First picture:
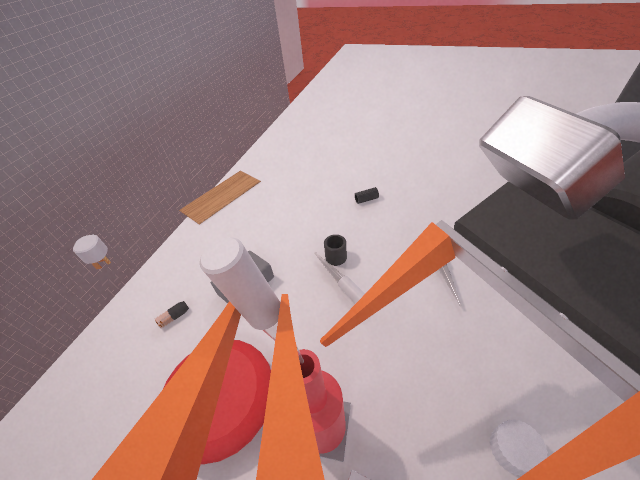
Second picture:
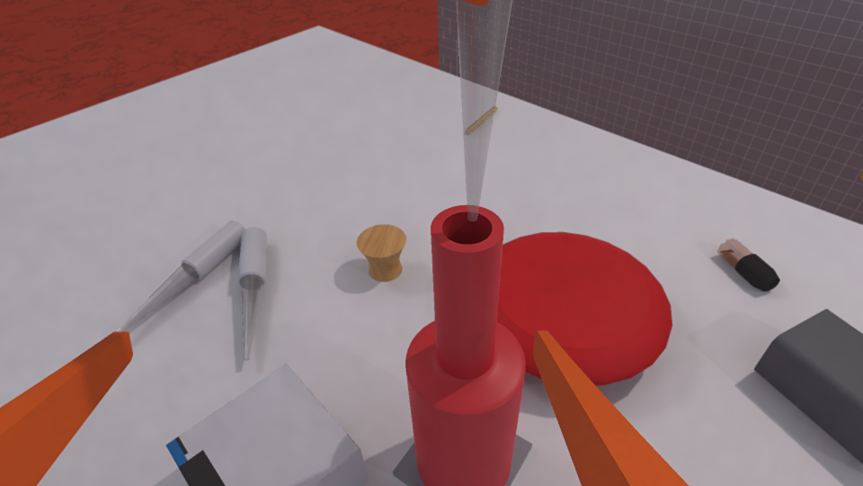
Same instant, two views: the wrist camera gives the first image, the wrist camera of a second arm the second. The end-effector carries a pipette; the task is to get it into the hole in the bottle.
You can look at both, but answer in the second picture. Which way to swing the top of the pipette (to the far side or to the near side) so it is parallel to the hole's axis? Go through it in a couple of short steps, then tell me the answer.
Leading end at (472, 219)
30 mm back along its center line: (478, 104)
If it were straight, that would be at (474, 112)
The difference has a component of 9.7 px to the far side
At about 2.17 px/mm, that's 9.7 / 2.17 = 4.5 mm
Its top leans asin(4.5 / 30) = 9° that way, so its leading end points to the near side
So: near side

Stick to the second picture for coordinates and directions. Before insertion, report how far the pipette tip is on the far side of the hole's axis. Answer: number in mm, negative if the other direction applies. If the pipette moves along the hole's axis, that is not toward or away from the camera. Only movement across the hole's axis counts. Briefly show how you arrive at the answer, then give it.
The second picture: leading end at (472, 219), hole at (467, 227)
The first picture: leading end at (301, 361), hole at (302, 366)
Let g be the gap along the axis, d the offset away from the second picture's camera, and s the offset to the right in the second picture
s ≈ 1.3 mm
In the second picture it looks 2.2 mm out along the axis: 0.76 g + 0.65 d = 2.2
In the first picture it looks 0.4 mm across the axis (right is positive): -1.0 d + 0.01 s = 0.4
Solving: g = 3.2 mm, d = -0.4 mm
So: -0.4

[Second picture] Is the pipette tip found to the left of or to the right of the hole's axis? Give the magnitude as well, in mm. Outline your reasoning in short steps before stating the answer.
Leading end at (472, 219), hole at (467, 227)
Gap along the axis ≈ 3.2 mm
Pushed straight in, it lands at (472, 228)
Its miss has a component of 5.0 px right
Scale that way ≈ 3.83 px/mm
Offset = 5.0 / 3.83 = 1.3 mm
So: 1.3 mm right

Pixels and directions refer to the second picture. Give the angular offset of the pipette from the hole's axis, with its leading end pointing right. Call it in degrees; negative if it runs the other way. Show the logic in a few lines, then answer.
Leading end at (472, 219)
30 mm back along its center line: (478, 104)
If it were straight, that would be at (474, 112)
The difference has a component of 3.7 px right
At about 4.53 px/mm, that's 3.7 / 4.53 = 0.8 mm
Its top leans asin(0.8 / 30) = 2° that way, so its leading end points left
So: -2

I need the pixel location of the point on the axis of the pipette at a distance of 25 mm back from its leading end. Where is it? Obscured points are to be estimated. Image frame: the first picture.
(287, 342)

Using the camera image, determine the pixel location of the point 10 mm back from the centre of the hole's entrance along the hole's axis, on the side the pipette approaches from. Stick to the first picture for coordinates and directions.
(300, 358)

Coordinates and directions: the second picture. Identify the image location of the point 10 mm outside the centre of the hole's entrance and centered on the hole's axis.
(467, 196)

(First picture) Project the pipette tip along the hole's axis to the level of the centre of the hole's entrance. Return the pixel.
(302, 363)
